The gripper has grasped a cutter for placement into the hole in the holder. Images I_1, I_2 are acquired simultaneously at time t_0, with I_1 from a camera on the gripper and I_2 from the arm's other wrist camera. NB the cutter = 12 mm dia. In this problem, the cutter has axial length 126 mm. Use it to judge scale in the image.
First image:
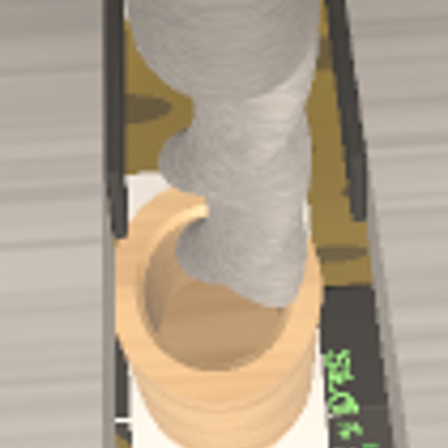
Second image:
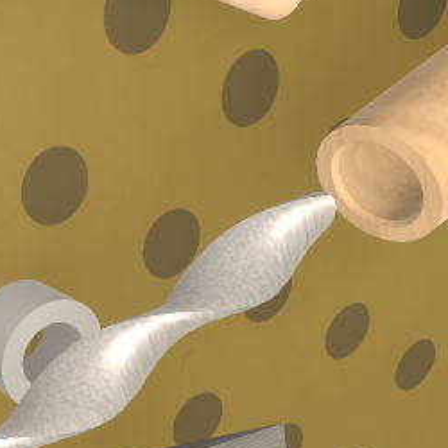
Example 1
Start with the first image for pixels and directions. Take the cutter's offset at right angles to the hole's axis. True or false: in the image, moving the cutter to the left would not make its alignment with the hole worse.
True
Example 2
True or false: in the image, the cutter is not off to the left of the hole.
True
